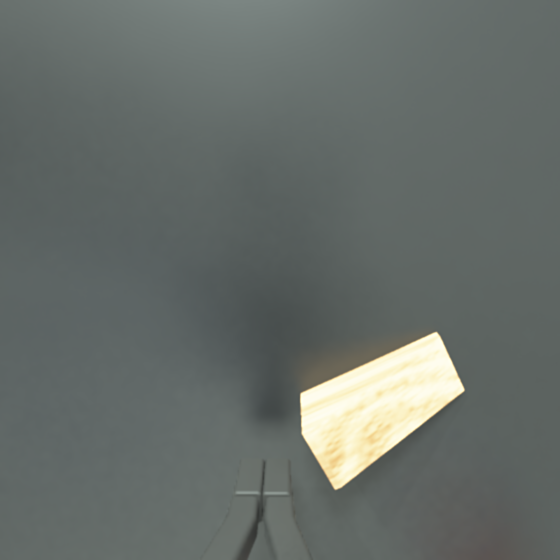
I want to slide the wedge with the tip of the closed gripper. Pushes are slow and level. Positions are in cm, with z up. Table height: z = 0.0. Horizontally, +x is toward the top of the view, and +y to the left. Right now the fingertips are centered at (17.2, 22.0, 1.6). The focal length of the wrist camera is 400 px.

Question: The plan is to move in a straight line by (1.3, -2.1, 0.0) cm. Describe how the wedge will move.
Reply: It slides along with almost no turn.
